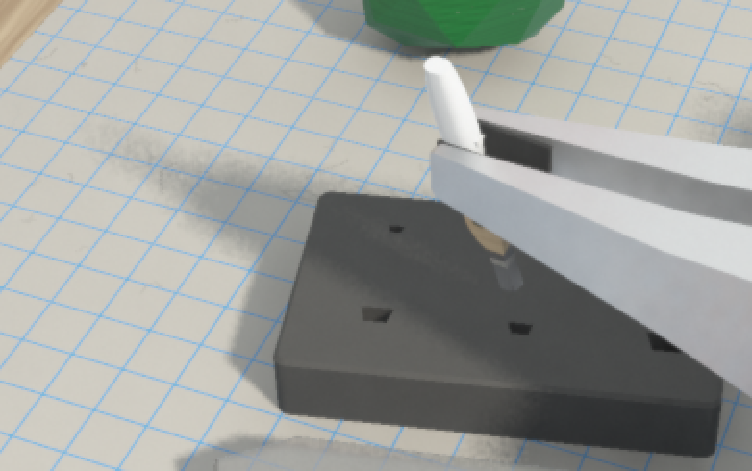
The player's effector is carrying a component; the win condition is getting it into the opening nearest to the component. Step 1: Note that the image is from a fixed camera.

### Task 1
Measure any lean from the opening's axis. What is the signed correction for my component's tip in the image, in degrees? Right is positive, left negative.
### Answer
-10.6°

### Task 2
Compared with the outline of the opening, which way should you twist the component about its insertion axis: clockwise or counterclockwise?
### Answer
Twist it counterclockwise.

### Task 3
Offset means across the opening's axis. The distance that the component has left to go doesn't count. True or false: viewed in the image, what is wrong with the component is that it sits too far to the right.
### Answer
False

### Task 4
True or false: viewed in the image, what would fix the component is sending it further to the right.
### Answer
True

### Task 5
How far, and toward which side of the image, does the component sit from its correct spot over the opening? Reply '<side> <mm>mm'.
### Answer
left 2.0mm

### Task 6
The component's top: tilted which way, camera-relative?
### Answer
Toward the camera.

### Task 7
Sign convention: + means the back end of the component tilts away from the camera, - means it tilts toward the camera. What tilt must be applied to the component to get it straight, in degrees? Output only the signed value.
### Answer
+13.8
